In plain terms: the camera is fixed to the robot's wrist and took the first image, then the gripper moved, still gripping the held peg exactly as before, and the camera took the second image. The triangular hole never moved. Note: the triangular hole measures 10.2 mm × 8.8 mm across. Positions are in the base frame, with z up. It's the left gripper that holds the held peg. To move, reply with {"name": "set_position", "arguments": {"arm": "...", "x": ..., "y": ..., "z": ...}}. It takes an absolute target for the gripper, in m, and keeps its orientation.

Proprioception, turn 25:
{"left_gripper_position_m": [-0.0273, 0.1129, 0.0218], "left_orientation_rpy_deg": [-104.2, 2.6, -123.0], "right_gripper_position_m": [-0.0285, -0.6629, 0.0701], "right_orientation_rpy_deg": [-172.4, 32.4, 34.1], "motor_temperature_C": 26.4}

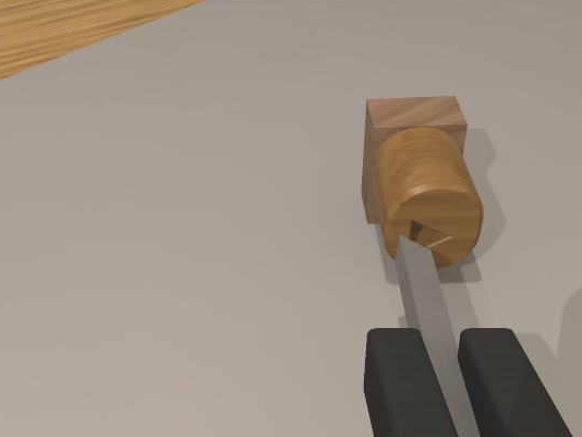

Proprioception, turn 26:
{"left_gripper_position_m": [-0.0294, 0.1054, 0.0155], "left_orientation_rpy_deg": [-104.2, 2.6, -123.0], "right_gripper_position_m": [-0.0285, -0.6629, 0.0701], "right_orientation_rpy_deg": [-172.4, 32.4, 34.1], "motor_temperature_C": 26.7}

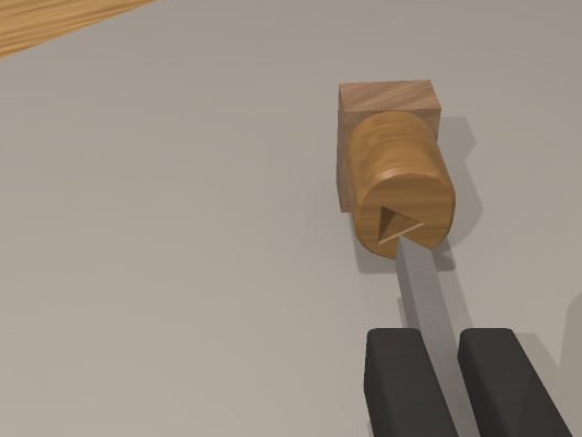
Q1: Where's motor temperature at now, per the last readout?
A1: 26.7 C
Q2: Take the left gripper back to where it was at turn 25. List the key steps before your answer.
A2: Now at [-0.0294, 0.1054, 0.0155]
Move by [0.0021, 0.0075, 0.0063]
x: -0.0294 + 0.0021 = -0.0273
y: 0.1054 + 0.0075 = 0.1129
z: 0.0155 + 0.0063 = 0.0218
Answer: {"name": "set_position", "arguments": {"arm": "left", "x": -0.0273, "y": 0.1129, "z": 0.0218}}
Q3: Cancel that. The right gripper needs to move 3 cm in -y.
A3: {"name": "set_position", "arguments": {"arm": "right", "x": -0.0285, "y": -0.6929, "z": 0.0701}}
